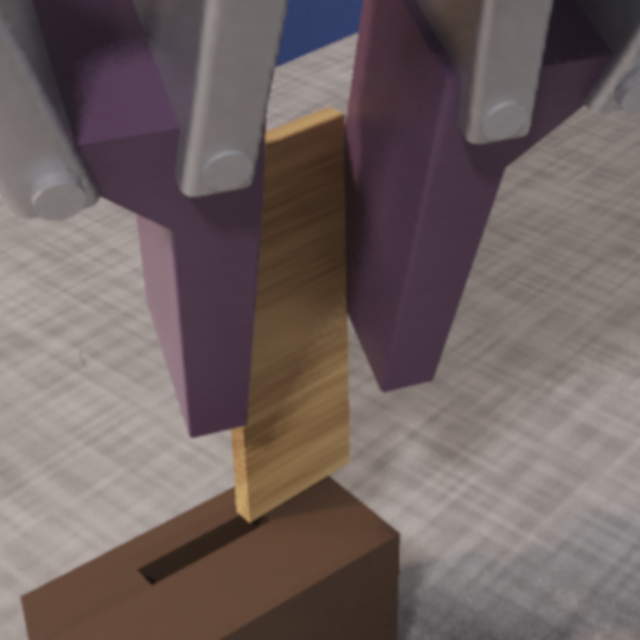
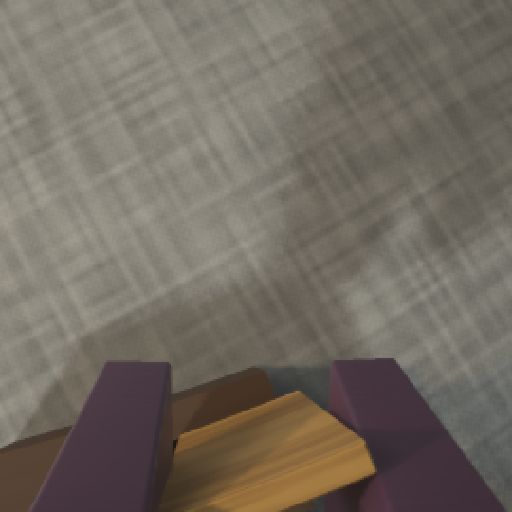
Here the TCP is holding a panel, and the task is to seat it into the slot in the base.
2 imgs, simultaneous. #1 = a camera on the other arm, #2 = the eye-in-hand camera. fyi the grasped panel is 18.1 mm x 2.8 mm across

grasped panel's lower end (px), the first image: [294, 487]
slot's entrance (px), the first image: [205, 544]
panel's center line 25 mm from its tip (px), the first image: [288, 344]
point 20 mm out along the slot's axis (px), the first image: [196, 426]
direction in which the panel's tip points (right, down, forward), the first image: [0.01, 0.83, 0.55]
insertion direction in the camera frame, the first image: [0.00, 0.85, 0.52]
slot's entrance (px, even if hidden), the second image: [140, 463]
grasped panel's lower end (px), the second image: [243, 422]
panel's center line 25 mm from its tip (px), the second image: [249, 446]
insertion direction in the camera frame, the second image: [-0.02, 0.34, 0.94]
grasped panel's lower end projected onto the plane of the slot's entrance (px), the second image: [242, 421]
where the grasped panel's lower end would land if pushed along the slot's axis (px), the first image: [294, 489]

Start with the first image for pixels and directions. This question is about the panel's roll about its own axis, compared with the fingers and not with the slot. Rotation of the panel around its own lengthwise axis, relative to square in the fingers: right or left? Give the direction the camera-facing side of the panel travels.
right

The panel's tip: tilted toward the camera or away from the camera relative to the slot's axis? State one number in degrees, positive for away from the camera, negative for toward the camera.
2

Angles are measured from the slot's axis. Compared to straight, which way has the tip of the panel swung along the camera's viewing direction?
Away from the camera

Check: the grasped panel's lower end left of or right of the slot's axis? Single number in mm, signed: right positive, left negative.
12.6

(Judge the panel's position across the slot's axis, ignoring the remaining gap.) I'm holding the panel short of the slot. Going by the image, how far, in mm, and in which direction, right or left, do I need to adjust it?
12.6 mm, left

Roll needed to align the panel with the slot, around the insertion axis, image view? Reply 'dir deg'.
cw 2

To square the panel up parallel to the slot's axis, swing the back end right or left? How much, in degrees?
1° right

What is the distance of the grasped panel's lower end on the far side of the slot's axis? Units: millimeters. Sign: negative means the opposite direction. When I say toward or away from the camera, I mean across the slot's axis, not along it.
9.8

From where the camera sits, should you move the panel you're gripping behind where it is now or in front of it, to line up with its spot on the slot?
In front
